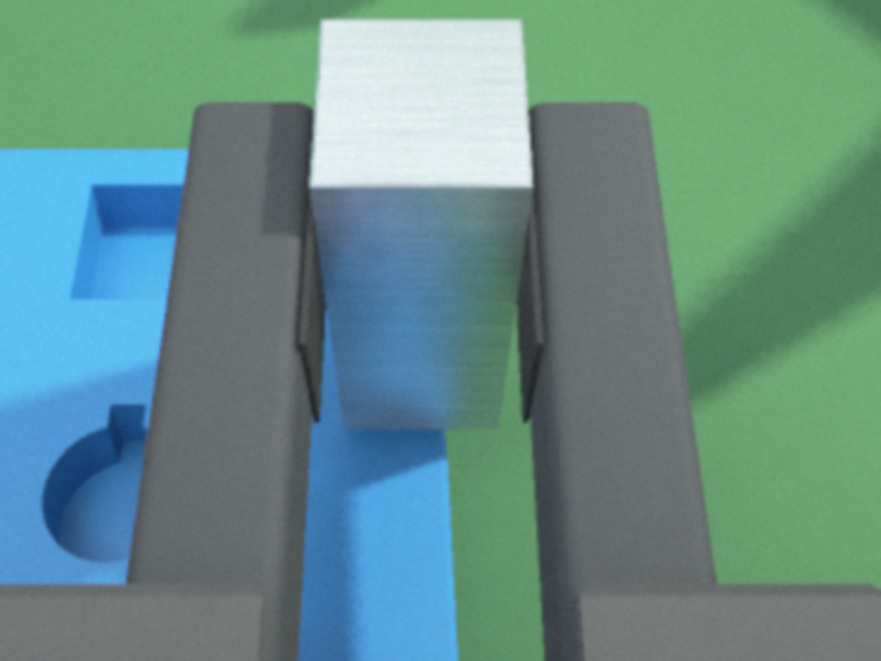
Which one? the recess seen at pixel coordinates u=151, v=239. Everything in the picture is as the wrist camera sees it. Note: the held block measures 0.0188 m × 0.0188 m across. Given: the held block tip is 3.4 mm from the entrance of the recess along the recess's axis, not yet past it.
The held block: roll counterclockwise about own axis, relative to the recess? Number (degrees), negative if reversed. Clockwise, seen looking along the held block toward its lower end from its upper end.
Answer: -2
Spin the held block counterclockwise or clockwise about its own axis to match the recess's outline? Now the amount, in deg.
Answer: Counterclockwise, 2 degrees
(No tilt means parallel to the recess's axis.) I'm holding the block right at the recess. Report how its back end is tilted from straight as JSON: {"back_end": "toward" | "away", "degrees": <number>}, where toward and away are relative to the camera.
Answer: {"back_end": "toward", "degrees": 4}
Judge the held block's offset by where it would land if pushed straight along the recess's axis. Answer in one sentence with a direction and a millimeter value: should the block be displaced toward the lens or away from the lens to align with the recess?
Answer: It should be displaced 25.5 mm away from the lens.
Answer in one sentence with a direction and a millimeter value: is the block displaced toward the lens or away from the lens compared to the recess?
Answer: It is displaced 25.5 mm toward the lens.
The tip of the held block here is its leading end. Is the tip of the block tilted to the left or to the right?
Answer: The tip is tilted to the right.
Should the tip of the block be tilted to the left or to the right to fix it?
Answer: The tip should be tilted to the left.
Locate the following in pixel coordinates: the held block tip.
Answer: (421, 358)
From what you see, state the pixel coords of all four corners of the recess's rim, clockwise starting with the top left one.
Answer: (91, 184), (227, 184), (217, 298), (69, 299)
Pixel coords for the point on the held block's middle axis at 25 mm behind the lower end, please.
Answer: (421, 258)
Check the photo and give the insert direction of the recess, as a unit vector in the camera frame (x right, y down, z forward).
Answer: [-0.04, 0.65, 0.76]
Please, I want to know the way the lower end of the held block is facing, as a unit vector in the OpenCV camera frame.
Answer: [0.00, 0.59, 0.81]
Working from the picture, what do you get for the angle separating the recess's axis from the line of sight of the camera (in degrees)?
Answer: 37 degrees
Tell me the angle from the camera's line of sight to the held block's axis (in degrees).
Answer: 25 degrees
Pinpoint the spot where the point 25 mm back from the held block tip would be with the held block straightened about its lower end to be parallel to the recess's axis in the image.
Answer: (430, 242)
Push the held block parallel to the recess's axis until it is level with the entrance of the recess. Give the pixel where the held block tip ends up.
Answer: (420, 372)
